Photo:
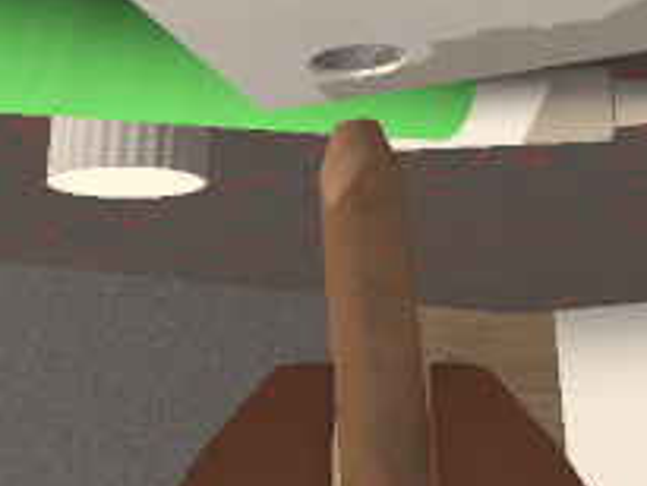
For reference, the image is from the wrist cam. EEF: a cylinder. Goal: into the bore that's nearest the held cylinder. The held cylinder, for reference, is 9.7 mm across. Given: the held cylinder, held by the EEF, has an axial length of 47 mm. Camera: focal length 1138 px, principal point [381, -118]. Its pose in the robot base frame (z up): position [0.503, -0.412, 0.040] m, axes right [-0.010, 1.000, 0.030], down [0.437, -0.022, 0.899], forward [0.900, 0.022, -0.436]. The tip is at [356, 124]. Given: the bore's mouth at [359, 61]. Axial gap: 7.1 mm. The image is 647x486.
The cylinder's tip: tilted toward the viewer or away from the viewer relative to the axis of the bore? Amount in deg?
Toward, 1°
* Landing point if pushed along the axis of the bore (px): [350, 66]
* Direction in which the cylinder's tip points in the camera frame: [-0.10, -0.90, 0.43]
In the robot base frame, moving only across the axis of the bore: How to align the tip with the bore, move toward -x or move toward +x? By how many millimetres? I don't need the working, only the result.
-x, 1.7 mm
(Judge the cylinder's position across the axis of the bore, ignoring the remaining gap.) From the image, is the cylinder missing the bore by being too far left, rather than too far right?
Yes
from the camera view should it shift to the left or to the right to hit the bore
to the right
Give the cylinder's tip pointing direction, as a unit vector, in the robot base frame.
[0.00, -0.07, -1.00]
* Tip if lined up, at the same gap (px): [365, 119]
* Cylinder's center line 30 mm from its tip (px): [381, 406]
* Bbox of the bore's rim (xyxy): [312, 45, 406, 75]
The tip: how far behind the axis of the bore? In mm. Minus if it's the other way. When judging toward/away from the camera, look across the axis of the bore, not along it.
1.7
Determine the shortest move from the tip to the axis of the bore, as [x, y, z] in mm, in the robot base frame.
[-1.7, 1.1, -0.1]
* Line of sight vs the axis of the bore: 72°
